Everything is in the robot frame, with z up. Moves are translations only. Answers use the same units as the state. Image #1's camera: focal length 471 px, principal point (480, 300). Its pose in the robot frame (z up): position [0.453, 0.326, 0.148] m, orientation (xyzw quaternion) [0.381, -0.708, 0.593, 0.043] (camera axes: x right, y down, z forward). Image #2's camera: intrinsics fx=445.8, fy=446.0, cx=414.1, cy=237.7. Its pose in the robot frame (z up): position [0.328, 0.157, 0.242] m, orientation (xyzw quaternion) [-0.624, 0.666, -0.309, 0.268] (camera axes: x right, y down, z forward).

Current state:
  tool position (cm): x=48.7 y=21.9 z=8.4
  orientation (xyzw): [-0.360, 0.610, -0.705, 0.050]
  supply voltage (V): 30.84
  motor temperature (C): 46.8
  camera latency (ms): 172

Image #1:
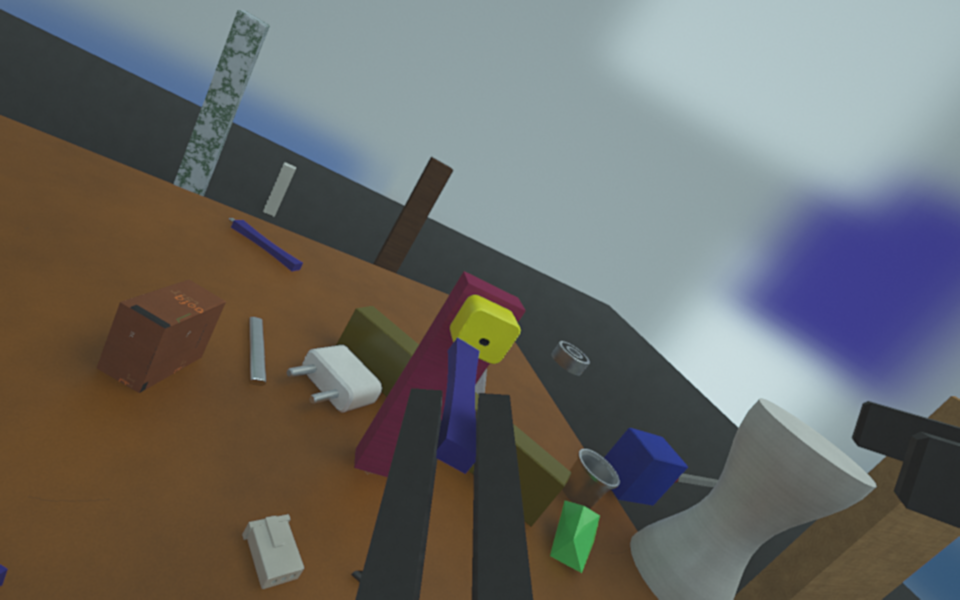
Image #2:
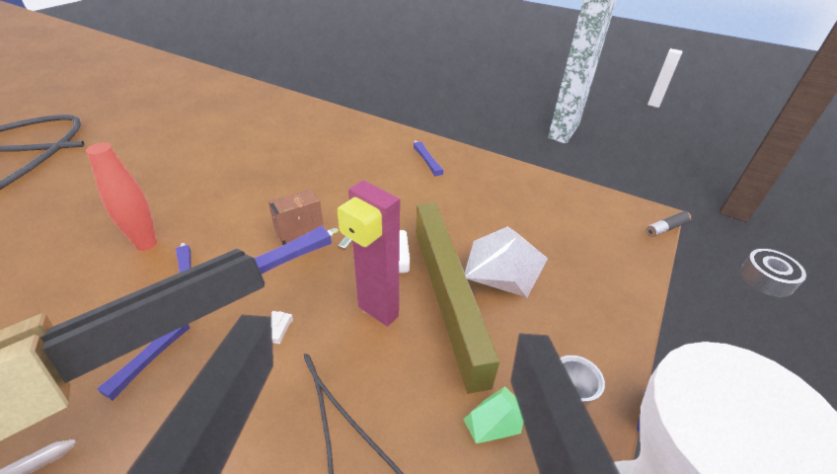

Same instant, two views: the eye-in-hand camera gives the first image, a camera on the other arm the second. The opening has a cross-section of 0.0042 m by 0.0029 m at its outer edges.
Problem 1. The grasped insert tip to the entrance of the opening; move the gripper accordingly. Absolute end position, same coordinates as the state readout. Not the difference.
x=48.4 y=21.1 z=8.6
